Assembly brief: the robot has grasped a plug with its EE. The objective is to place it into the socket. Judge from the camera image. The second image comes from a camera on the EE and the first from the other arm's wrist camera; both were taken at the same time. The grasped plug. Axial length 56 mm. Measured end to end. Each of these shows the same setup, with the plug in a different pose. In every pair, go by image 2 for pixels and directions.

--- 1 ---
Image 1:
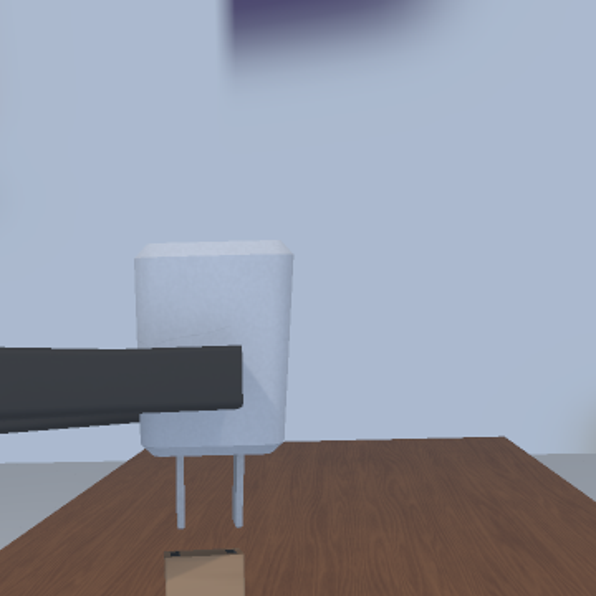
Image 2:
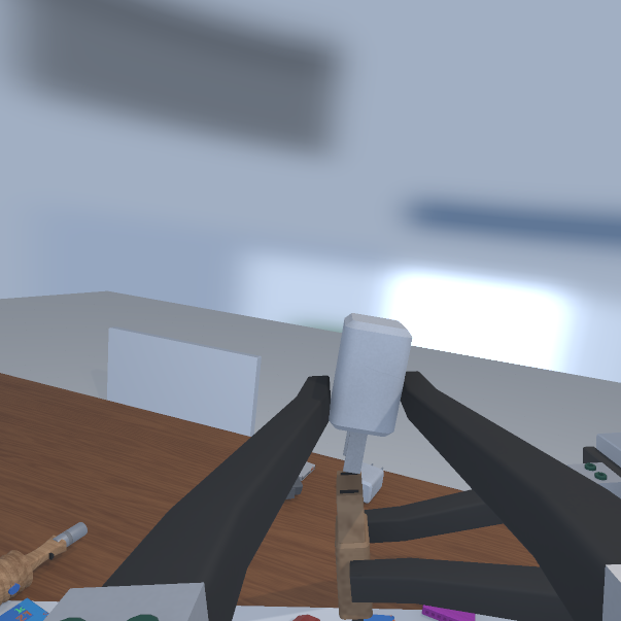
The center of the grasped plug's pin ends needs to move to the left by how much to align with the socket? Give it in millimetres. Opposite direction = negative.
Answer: 1.1
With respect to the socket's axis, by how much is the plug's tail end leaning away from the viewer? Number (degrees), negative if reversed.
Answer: 1
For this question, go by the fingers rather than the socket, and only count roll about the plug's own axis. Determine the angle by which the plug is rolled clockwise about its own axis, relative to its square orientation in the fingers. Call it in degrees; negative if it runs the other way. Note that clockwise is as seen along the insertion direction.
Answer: 0
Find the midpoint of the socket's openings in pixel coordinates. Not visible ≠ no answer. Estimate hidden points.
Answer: (349, 482)
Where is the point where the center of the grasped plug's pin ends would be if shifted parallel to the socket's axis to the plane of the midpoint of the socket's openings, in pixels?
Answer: (351, 479)

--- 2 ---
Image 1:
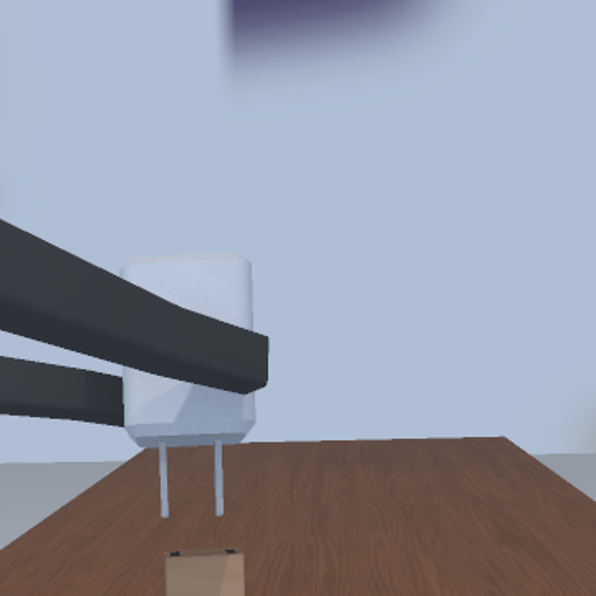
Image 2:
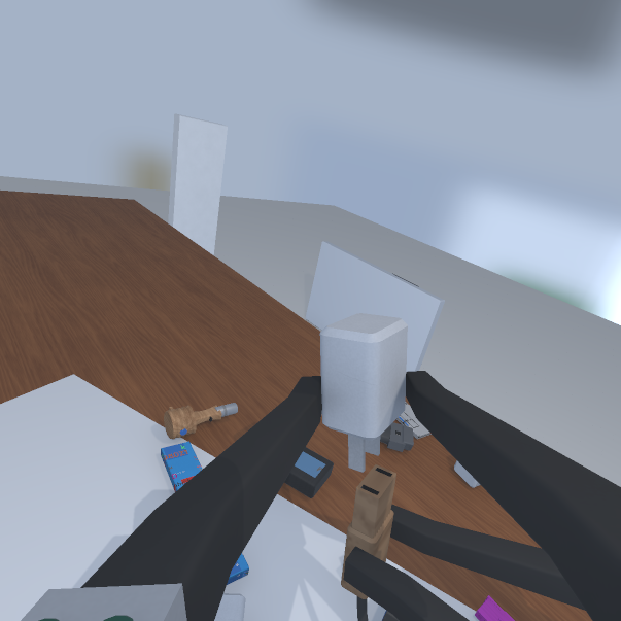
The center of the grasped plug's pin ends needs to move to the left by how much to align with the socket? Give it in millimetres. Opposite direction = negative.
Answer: -5.9
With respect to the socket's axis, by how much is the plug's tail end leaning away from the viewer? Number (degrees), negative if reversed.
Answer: 3
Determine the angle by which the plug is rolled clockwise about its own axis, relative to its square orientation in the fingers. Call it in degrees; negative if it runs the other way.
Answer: 32
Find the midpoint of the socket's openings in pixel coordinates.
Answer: (377, 480)
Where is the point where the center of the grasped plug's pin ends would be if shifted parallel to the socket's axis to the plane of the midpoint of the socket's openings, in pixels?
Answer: (362, 477)
